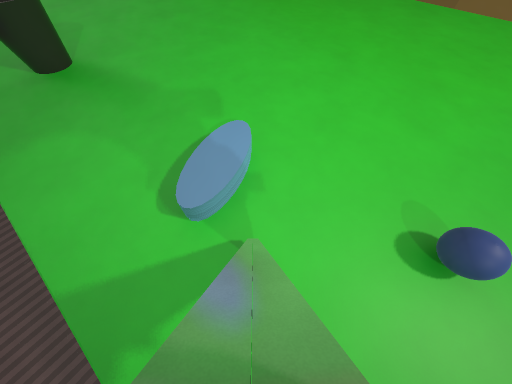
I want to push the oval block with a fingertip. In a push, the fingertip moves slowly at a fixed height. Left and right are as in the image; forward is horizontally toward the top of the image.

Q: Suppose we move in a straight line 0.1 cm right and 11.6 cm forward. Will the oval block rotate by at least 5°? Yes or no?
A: No

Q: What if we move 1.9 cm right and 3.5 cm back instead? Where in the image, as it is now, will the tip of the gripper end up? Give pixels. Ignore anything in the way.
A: (280, 299)
